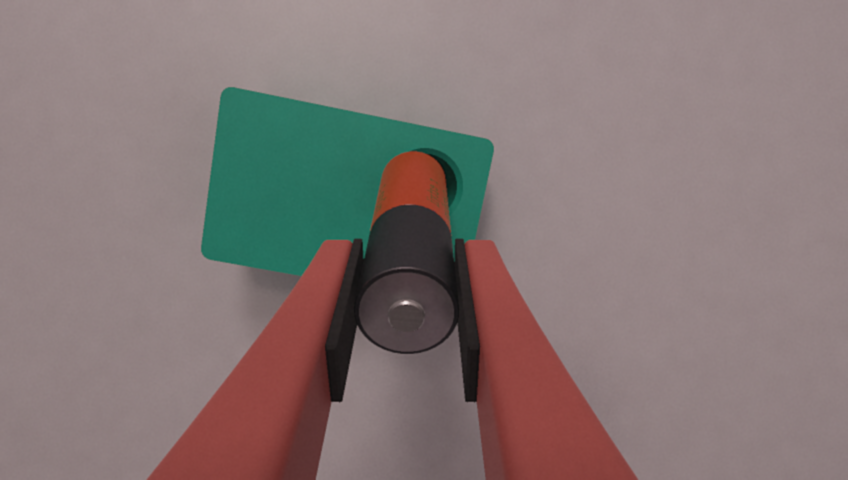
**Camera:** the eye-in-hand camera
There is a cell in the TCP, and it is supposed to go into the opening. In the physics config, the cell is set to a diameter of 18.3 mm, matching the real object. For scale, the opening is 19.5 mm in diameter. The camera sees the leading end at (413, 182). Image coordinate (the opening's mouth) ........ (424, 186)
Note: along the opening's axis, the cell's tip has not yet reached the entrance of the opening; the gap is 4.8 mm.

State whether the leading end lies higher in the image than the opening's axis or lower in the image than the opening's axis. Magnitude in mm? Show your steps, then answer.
Leading end at (413, 182), opening at (424, 186)
Gap along the axis ≈ 4.8 mm
Pushed straight in, it lands at (412, 181)
Its miss has a component of 5.8 px up in the image
Scale that way ≈ 3.39 px/mm
Offset = 5.8 / 3.39 = 1.7 mm
Answer: Higher, 1.7 mm
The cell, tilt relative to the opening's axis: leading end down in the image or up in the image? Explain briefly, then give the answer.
Leading end at (413, 182)
50 mm back along its center line: (408, 270)
If it were straight, that would be at (421, 196)
The difference has a component of 75.2 px down in the image
At about 5.08 px/mm, that's 75.2 / 5.08 = 14.8 mm
Its rear end leans asin(14.8 / 50) = 17° that way, so its leading end points up in the image
Answer: Up
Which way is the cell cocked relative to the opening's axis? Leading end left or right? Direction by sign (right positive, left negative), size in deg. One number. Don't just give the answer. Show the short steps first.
Leading end at (413, 182)
50 mm back along its center line: (408, 270)
If it were straight, that would be at (421, 196)
The difference has a component of 12.1 px left
At about 5.14 px/mm, that's 12.1 / 5.14 = 2.4 mm
Its rear end leans asin(2.4 / 50) = 3° that way, so its leading end points right
Answer: 3
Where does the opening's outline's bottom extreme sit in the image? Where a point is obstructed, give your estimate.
(424, 219)
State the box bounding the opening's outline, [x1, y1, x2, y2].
[392, 153, 457, 219]
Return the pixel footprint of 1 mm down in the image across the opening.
3.4
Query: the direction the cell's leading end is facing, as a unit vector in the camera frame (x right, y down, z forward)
[0.00, -0.45, 0.89]
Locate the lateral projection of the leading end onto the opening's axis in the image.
(425, 188)
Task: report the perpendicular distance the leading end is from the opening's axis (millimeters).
3.9 mm
